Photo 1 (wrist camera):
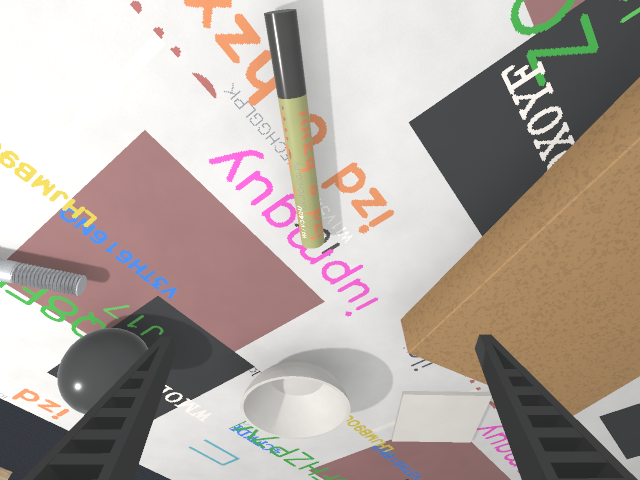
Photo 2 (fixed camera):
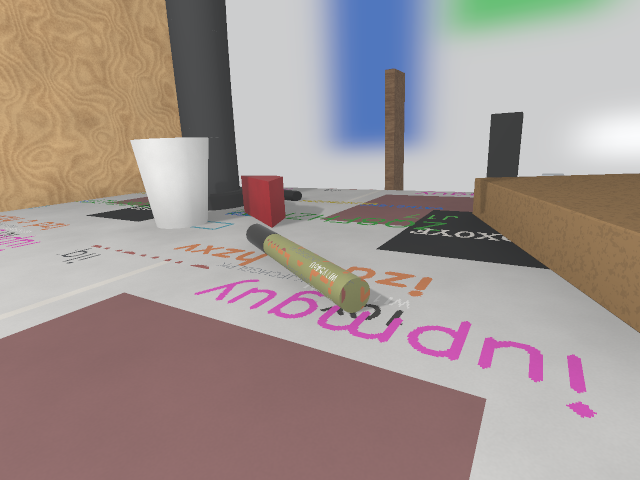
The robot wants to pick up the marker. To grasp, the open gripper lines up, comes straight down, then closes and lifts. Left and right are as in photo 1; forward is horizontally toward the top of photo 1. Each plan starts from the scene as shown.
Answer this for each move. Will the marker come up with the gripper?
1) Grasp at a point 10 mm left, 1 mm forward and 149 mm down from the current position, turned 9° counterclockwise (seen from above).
Yes.
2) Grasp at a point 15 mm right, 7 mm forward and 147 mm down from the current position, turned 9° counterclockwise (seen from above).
Yes.
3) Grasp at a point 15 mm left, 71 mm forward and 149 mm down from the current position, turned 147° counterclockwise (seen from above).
No.
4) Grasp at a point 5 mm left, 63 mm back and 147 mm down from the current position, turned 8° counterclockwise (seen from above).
Yes.
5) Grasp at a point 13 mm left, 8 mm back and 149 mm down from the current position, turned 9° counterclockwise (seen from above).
Yes.
